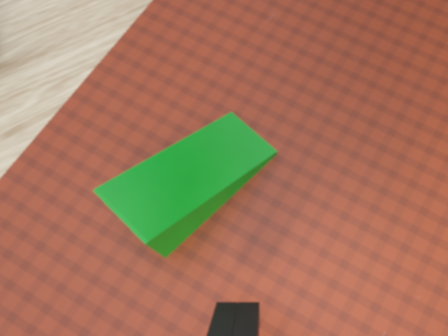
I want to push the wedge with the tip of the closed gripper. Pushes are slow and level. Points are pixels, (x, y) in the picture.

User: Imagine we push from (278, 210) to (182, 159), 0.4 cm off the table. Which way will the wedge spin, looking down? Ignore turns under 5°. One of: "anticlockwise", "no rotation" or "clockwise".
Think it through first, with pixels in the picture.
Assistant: In the picture, it goes mostly left.
The center of mass is at (180, 188). Projected to the push's height, it's at (183, 193).
The push's line passes above the center of mass.
Pushing left, above the center of mass, turns it counterclockwise.
Answer: anticlockwise
